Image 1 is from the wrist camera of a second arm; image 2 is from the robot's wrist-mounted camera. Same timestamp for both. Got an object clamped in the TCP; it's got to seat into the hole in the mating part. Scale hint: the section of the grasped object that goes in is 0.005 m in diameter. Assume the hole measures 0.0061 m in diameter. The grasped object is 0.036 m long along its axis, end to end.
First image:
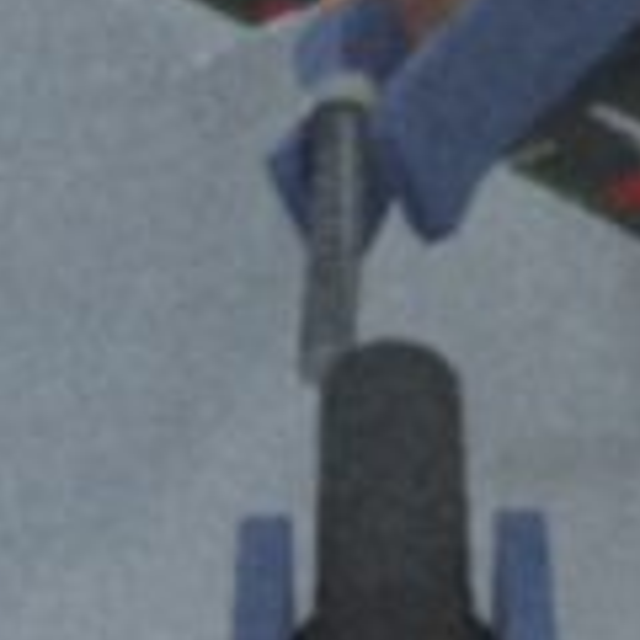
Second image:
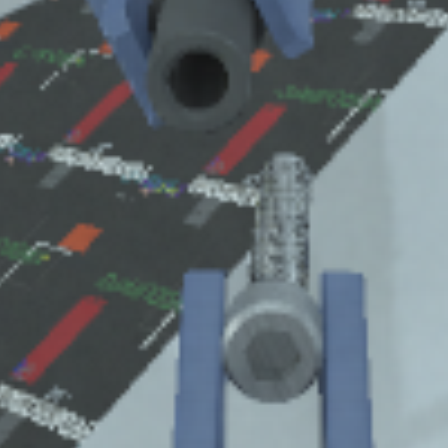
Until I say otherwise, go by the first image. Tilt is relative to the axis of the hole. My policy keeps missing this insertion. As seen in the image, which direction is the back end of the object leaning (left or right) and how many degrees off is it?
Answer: Right, 2 degrees
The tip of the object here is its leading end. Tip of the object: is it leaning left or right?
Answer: Left.
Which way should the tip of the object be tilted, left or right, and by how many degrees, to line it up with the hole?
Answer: Right, 2 degrees
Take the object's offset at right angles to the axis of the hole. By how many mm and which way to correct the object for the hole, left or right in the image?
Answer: 5 mm right
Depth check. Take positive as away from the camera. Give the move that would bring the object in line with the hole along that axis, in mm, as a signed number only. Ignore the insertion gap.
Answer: -9
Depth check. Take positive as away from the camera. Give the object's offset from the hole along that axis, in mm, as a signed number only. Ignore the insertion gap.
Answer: +9
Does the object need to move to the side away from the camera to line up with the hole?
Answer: No
